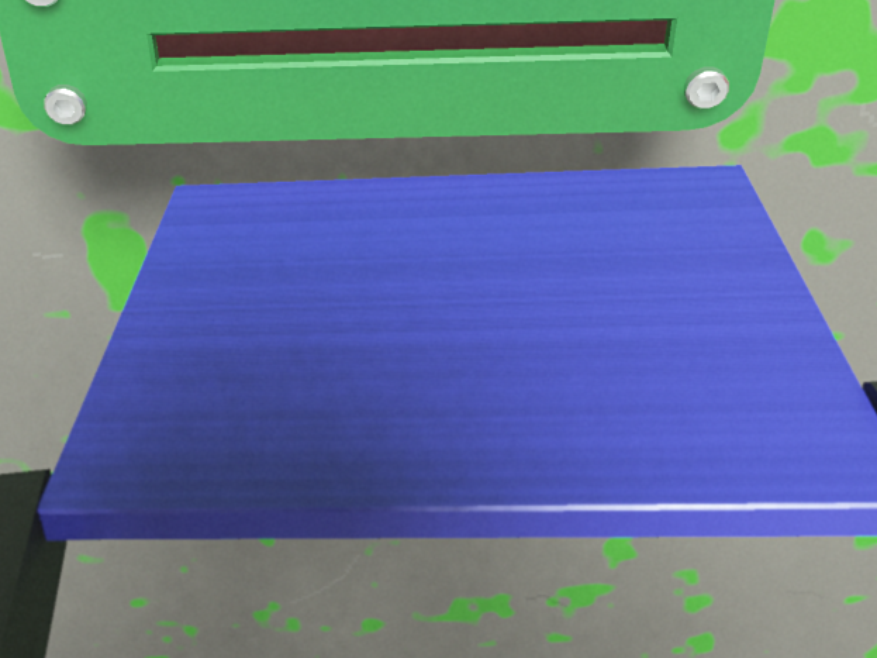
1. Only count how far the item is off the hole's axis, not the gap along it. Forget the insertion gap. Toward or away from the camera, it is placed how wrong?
Too far away from the camera

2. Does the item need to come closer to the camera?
Yes.

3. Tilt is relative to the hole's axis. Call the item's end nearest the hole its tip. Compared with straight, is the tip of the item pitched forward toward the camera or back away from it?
The tip is pitched back away from the camera.

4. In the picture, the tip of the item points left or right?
right

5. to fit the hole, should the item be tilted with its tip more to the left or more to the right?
left

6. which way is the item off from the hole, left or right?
right

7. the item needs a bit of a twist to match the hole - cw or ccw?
cw

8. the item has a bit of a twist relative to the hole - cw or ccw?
ccw
